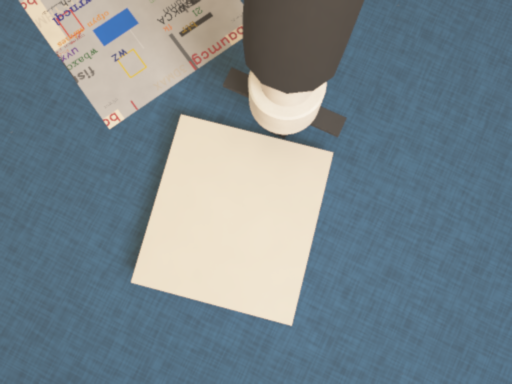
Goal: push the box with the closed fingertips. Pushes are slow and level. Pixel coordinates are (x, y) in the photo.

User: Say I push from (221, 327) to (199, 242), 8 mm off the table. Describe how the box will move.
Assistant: It slides, and turns clockwise by about 20° (seen from above).
